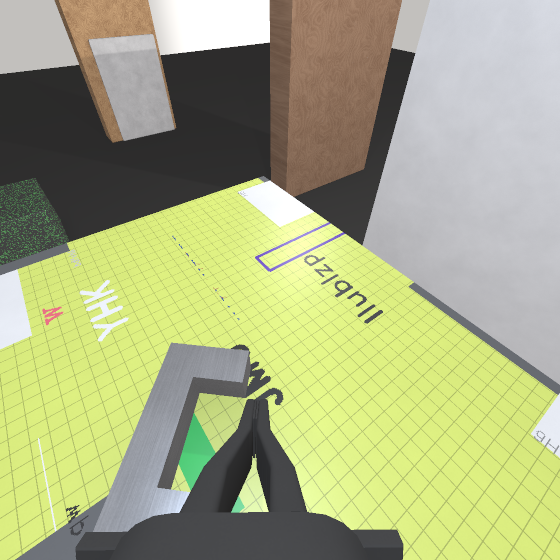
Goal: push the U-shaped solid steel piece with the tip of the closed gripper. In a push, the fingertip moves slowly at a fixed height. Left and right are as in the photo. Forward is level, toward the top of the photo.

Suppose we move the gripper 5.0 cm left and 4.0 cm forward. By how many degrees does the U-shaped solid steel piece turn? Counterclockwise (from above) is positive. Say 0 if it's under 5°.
37

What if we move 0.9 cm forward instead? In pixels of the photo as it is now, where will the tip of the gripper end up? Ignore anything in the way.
[258, 401]

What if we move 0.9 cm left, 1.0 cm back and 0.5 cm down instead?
[240, 438]

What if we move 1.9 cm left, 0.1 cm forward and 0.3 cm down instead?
[225, 416]
